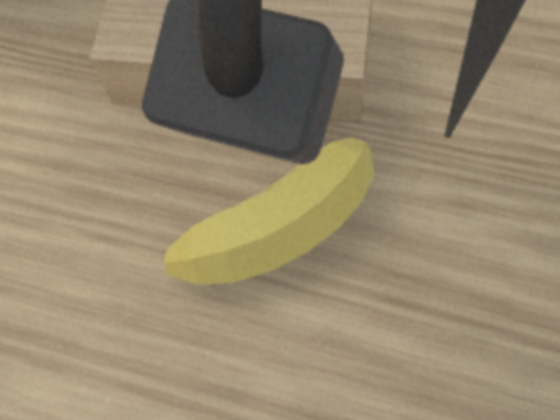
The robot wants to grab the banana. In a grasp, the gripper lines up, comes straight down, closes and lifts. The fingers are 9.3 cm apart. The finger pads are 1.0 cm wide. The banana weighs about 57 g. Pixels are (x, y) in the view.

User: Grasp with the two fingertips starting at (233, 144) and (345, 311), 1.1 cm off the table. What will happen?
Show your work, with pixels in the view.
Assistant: Way in: clear.
The fingers overlap it by 1.8 cm from their tips.
Width at the pads: 3.4 cm
Once gripped, the pads press on it head-on.
Weight: about 57 g
Center of mass: (281, 215), 0.3 cm horizontally from the middle of where it's gripped
The pads can hold that.
Answer: It's held firmly, and lifts cleanly.
